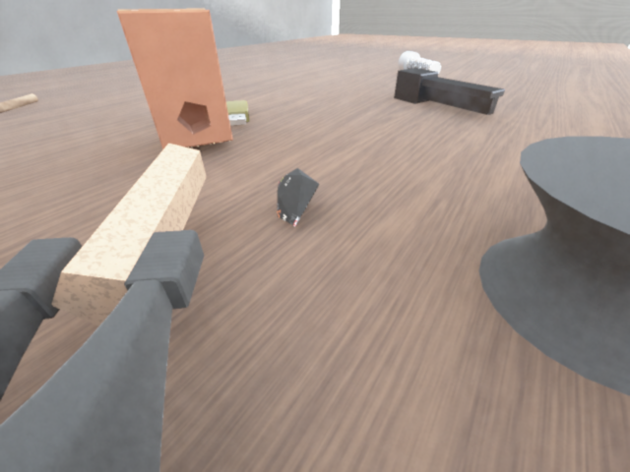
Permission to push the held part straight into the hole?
No. Tilt the held part's tail end 18.9° right, pivoting on its tip. Move the held part 11.3 mm right. Then push it straight in.
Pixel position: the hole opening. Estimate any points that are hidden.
(194, 117)
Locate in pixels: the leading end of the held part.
(183, 165)
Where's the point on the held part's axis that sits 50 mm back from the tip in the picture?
(132, 246)
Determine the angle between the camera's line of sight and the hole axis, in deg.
14.9°
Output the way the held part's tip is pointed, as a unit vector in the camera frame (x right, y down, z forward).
[-0.09, -0.61, 0.79]
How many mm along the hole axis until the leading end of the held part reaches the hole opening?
Hard to tell when looking along the axis: probably 53 to 73 mm. A side view would settle it.
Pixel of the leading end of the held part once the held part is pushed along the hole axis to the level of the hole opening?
(173, 120)
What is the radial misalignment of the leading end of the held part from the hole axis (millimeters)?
11.3 mm
